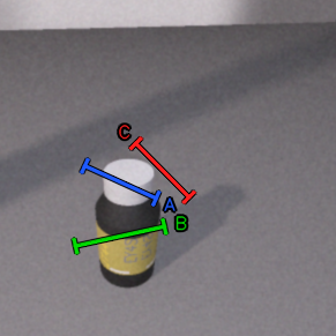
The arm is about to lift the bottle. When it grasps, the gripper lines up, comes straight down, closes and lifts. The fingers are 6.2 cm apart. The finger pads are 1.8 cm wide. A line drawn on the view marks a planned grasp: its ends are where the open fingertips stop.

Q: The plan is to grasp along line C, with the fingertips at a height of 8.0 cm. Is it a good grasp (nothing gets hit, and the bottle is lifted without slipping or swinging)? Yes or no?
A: No
